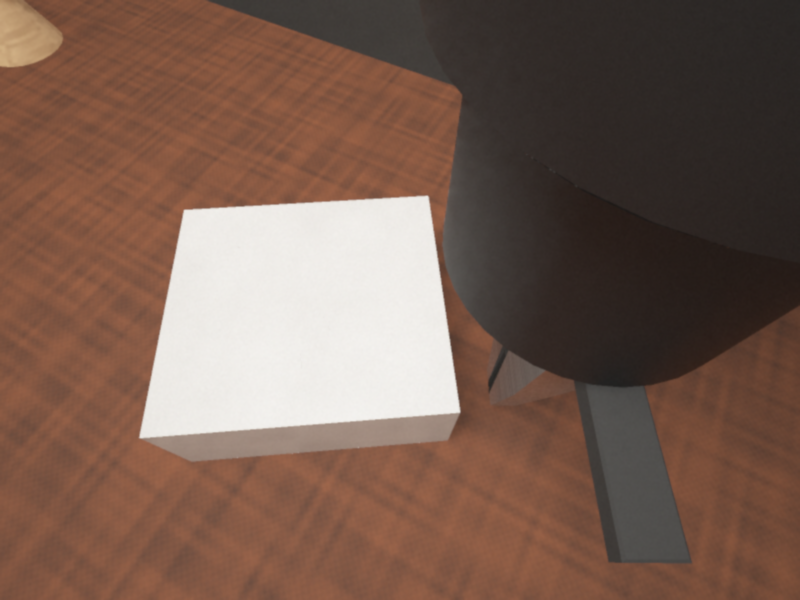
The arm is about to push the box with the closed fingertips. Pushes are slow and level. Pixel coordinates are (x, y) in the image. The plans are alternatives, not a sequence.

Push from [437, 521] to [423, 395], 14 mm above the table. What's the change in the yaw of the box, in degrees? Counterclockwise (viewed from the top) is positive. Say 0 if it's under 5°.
16

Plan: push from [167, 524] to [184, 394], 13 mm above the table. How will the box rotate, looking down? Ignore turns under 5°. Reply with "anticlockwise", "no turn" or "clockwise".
clockwise

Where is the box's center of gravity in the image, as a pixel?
[314, 323]

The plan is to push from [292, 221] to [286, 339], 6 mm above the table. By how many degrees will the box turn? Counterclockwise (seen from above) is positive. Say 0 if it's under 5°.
18

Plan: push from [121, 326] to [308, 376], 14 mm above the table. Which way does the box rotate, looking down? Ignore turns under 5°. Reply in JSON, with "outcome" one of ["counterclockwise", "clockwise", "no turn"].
{"outcome": "counterclockwise"}

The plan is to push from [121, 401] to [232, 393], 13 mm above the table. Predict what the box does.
It slides, and turns counterclockwise by about 5° (seen from above).
